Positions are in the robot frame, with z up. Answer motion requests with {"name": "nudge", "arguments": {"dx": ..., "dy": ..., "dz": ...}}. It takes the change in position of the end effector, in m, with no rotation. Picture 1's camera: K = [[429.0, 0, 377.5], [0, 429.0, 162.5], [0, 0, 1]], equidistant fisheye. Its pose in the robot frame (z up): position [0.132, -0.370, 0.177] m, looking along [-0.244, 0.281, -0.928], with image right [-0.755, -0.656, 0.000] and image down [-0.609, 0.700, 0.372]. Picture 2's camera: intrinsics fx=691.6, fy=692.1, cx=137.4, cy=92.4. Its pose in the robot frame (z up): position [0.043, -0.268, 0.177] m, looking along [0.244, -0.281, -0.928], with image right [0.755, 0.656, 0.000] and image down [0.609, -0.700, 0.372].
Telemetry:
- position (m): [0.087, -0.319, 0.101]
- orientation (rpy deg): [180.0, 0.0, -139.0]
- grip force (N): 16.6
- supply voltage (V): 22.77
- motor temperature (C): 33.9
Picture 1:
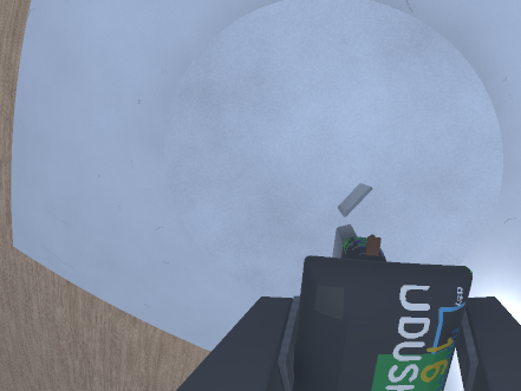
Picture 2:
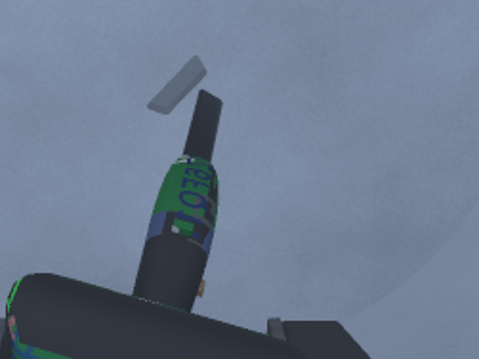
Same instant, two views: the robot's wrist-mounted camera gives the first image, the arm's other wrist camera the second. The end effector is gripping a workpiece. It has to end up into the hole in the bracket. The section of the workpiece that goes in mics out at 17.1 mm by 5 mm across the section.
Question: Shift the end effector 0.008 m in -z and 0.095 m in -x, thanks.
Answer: {"name": "nudge", "arguments": {"dx": -0.095, "dy": 0.000, "dz": -0.008}}
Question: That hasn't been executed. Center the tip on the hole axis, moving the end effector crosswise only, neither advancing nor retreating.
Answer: {"name": "nudge", "arguments": {"dx": 0.000, "dy": -0.005, "dz": 0.000}}
